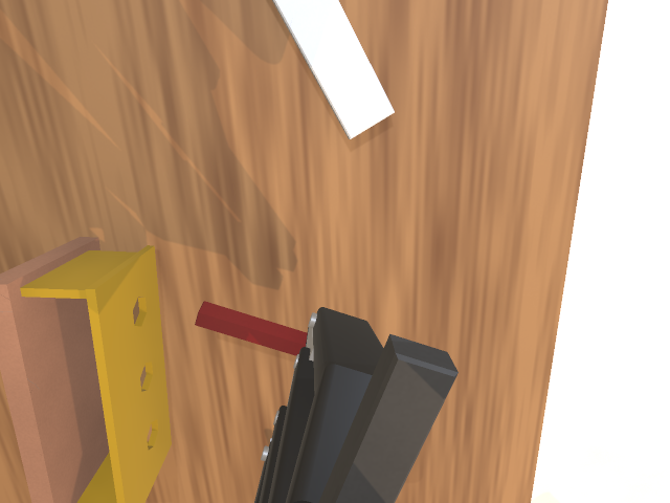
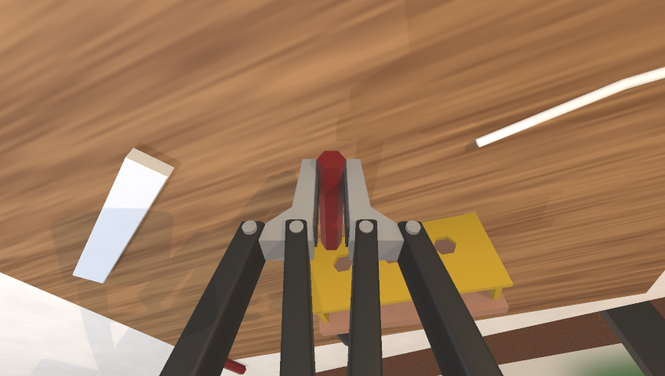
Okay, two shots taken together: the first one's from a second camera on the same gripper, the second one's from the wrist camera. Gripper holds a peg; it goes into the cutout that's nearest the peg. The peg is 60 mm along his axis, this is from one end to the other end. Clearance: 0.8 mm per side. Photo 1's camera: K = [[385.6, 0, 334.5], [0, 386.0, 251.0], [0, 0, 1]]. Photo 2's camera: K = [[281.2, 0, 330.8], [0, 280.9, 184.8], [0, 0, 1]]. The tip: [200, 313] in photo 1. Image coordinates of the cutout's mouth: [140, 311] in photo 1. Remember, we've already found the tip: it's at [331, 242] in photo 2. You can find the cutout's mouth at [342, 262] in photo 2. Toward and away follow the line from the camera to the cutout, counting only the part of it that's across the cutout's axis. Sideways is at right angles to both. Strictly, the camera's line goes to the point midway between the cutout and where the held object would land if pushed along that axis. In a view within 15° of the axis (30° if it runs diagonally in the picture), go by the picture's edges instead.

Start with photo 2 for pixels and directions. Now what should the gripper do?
Tilt the peg's tail end 14° left and 8° away from the camera, pivoting on its tip. Shift the peg 1.1 mm right and 0.9 mm away from the camera. Then slide it straight in.
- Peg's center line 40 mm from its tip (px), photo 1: [298, 343]
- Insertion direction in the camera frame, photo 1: [-1.00, -0.04, -0.06]
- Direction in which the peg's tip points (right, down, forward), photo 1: [-0.95, -0.31, -0.09]
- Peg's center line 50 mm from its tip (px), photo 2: [331, 177]
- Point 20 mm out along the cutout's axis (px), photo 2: [334, 243]
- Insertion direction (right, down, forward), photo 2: [0.27, 0.70, 0.66]
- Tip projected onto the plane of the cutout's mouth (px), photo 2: [341, 264]
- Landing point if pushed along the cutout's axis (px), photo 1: [138, 311]
